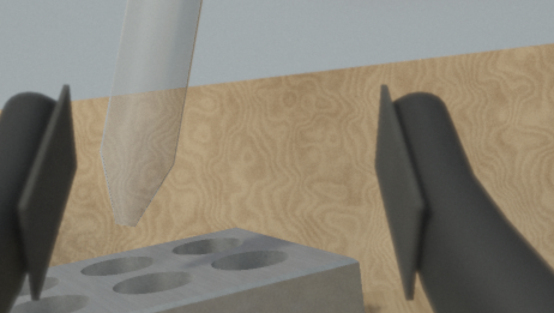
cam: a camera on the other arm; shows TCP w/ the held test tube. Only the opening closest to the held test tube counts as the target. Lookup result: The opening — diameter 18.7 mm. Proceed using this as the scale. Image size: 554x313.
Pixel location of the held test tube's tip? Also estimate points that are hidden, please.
[125, 225]

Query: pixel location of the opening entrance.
[154, 282]

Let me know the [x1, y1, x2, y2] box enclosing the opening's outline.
[112, 271, 195, 294]

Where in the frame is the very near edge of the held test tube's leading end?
[125, 225]

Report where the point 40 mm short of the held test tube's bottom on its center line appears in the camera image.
[155, 54]

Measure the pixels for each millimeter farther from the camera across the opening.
1.0

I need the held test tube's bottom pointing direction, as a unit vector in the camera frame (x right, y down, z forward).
[-0.16, 0.98, -0.12]

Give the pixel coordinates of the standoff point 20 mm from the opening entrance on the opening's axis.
[142, 195]

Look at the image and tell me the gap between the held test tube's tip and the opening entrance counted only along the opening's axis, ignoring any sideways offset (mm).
13.4 mm

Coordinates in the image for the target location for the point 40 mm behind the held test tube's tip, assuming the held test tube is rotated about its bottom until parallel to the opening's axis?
[101, 49]

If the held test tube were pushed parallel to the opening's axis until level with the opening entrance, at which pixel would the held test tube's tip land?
[133, 283]

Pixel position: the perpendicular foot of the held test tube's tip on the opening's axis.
[146, 224]

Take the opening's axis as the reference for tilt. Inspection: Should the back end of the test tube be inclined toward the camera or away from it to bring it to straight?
The back end should be inclined 11° toward the camera.

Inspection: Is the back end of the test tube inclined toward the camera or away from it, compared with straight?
The back end is inclined 11° away from the camera.

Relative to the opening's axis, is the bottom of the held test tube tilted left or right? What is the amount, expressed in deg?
Left, 18 degrees

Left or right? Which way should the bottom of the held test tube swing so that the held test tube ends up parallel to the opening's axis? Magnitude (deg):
Right, 18 degrees

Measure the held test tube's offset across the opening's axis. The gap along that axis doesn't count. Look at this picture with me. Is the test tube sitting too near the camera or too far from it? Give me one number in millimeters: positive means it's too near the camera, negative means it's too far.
-2.3 mm

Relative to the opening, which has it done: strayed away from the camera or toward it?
away
